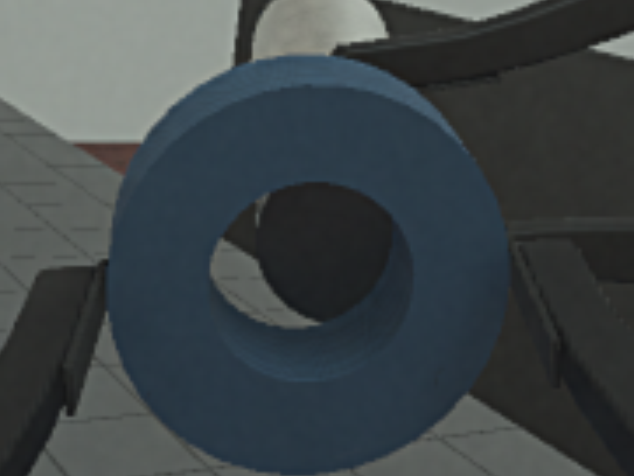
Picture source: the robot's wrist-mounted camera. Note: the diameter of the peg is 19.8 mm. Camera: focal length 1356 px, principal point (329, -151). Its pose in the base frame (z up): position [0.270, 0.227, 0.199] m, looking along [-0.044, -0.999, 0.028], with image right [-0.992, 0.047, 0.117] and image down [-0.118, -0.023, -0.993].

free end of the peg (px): (342, 240)
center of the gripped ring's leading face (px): (299, 235)
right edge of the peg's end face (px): (430, 233)
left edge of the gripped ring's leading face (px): (111, 257)
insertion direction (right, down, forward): [-0.03, -0.09, 1.00]
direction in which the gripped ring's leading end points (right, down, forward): [-0.12, -0.10, 0.99]
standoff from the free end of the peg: 3 mm
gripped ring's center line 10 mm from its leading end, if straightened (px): (300, 271)
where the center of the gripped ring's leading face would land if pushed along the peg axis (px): (298, 224)

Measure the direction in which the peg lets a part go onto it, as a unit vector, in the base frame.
[0.00, -0.99, 0.11]

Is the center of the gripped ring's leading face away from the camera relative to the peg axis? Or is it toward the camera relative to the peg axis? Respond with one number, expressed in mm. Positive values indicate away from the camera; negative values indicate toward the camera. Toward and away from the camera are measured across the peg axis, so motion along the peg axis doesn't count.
-2

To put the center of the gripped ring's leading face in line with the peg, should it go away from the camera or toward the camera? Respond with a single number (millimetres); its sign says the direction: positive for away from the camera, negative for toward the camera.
2

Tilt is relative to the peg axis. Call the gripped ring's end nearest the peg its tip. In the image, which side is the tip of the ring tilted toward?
Left

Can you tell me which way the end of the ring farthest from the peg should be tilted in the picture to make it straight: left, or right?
Left

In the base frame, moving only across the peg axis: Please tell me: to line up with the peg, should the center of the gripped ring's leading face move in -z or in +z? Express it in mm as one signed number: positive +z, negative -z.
-1

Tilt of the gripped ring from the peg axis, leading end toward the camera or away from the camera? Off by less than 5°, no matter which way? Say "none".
none

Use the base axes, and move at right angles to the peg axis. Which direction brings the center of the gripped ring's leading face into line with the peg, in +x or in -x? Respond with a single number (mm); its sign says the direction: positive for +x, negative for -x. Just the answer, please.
-5

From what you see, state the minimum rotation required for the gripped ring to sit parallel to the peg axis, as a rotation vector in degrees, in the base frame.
[0, -1, -5]
